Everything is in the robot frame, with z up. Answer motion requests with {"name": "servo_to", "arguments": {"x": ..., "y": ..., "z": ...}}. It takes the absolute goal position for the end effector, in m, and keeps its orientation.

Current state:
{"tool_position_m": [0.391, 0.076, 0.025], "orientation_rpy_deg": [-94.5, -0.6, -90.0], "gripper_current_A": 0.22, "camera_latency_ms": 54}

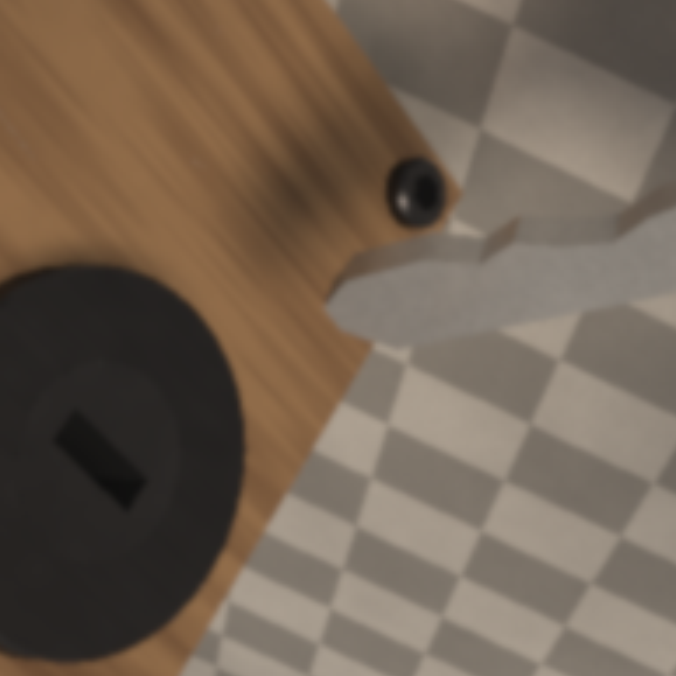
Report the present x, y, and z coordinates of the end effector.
[0.391, 0.076, 0.025]

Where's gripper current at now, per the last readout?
0.22 A

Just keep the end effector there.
{"name": "servo_to", "arguments": {"x": 0.391, "y": 0.076, "z": 0.025}}
